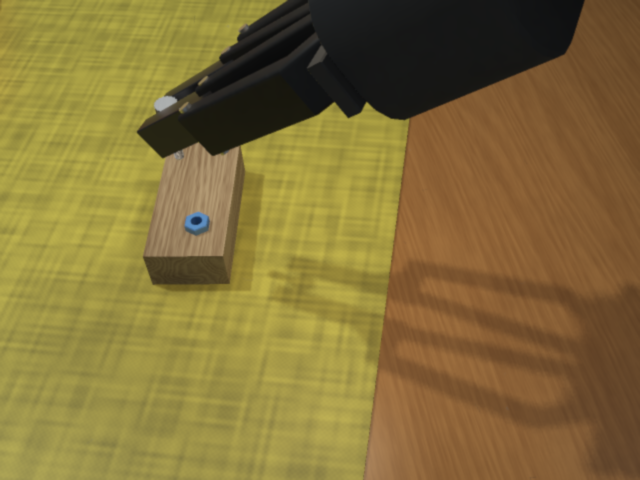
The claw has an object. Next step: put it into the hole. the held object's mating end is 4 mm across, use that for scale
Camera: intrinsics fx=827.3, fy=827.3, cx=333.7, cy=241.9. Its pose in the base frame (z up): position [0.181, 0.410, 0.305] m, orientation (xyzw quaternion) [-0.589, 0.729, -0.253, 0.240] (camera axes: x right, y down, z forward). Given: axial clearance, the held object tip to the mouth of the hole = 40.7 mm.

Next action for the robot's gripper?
It's lined up and straight, so slide it straight in.

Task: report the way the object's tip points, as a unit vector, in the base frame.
[0.00, 0.00, -1.00]

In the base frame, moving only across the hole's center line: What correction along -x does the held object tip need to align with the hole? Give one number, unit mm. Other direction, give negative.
0

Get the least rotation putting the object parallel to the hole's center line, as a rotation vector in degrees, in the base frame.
[0, 0, 0]
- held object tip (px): (179, 156)
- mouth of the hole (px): (196, 220)
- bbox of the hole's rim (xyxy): [190, 216, 202, 225]
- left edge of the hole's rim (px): (190, 222)
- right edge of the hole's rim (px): (202, 219)
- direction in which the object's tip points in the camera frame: [0.05, 0.65, 0.76]
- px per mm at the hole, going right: 2.2
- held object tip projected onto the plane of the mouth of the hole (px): (196, 220)
